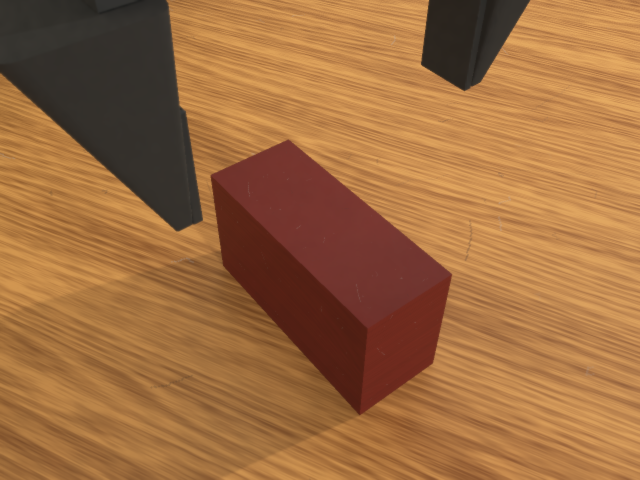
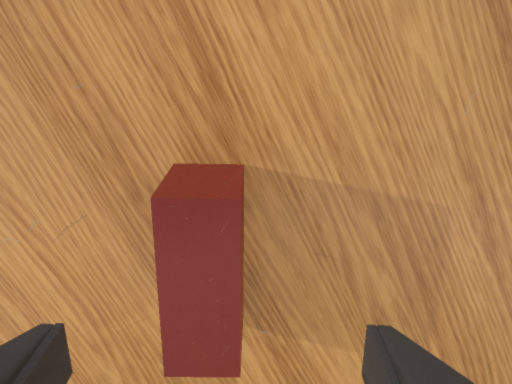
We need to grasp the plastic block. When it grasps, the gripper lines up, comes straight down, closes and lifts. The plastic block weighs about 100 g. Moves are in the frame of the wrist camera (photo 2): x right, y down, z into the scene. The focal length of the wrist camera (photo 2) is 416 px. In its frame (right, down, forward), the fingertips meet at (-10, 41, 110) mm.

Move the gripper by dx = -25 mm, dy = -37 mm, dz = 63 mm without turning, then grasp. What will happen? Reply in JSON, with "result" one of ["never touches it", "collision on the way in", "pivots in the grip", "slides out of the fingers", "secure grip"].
{"result": "secure grip"}

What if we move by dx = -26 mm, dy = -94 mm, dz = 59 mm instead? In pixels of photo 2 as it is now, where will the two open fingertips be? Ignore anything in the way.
(69, 62) and (261, 63)

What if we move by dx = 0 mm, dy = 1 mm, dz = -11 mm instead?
(49, 368) and (375, 369)

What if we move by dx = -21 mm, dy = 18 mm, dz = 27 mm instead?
(42, 373) and (279, 374)

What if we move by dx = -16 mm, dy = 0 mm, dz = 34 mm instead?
(68, 311) and (293, 312)

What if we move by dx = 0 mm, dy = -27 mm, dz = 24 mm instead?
(102, 236) and (344, 237)

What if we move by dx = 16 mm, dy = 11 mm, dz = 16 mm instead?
(144, 364) and (401, 366)

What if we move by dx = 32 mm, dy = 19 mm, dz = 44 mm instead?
(207, 355) and (418, 356)
